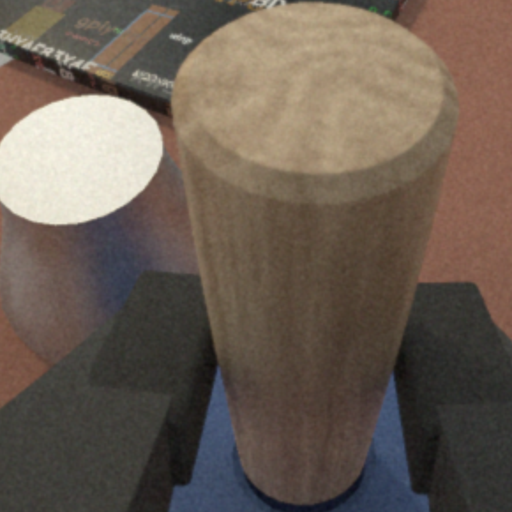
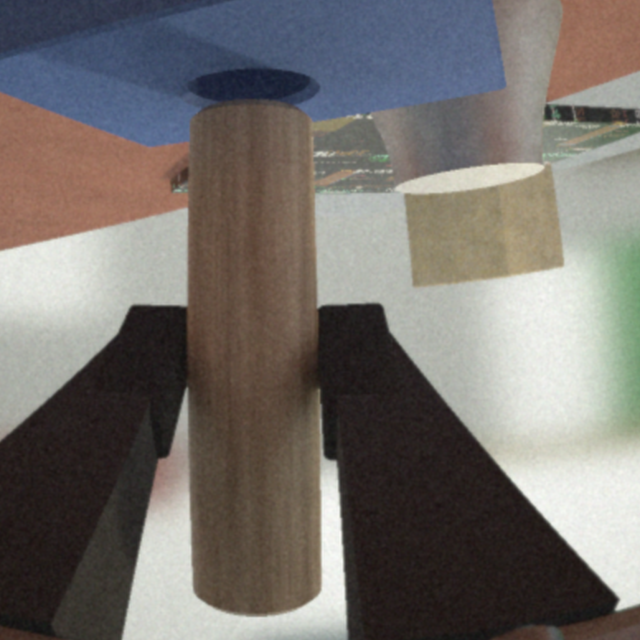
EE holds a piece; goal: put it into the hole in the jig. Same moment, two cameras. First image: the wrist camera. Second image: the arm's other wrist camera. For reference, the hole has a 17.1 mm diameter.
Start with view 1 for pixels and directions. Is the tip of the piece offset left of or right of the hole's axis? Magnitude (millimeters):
0.1 mm left

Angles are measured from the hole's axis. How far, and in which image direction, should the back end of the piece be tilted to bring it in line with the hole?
2° to the left

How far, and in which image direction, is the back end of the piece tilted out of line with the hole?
2° to the right

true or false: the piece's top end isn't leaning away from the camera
true

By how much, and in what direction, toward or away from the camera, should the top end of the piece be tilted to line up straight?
2° away from the camera
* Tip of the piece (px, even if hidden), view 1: (302, 448)
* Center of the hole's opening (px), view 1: (304, 456)
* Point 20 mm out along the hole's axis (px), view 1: (298, 401)
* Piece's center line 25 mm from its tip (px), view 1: (305, 376)
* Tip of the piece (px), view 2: (251, 116)
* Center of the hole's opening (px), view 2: (249, 92)
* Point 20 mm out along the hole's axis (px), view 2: (256, 238)
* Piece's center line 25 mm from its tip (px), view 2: (252, 301)
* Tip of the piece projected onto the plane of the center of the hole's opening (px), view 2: (249, 92)
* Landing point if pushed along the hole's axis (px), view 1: (303, 455)

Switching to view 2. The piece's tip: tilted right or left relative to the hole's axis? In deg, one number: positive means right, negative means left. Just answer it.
3

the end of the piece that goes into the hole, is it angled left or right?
right
